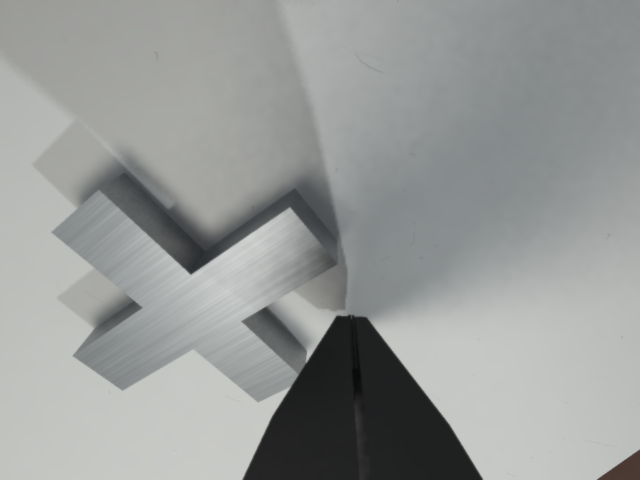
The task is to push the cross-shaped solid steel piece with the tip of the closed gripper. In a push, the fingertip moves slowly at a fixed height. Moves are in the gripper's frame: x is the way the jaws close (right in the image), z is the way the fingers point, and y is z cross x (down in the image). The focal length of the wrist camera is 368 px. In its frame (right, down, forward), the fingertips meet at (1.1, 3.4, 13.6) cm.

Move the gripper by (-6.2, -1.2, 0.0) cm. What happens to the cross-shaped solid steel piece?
It slides along with almost no turn.

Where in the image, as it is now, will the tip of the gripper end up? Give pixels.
(178, 298)

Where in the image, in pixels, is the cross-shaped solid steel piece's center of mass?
(199, 300)

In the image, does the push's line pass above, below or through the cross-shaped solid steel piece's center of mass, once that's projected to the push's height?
Through it
